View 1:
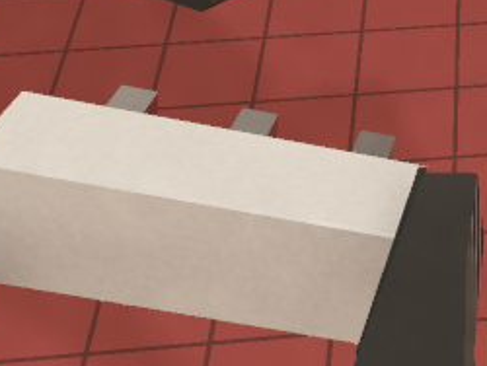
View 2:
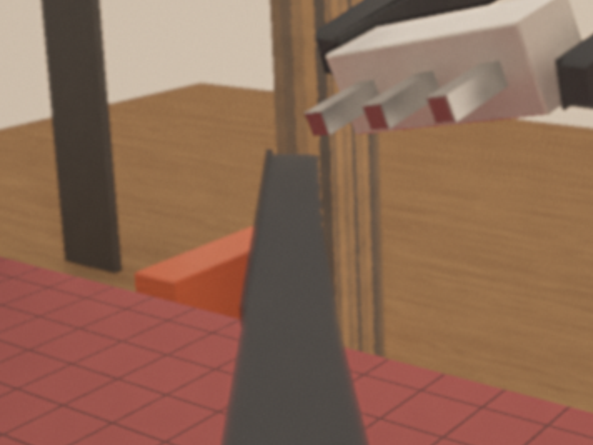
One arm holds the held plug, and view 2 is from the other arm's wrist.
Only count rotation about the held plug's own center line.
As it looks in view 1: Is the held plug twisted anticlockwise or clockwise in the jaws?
Clockwise

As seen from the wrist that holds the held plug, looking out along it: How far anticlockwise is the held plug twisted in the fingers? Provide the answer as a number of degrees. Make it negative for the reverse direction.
-12.6
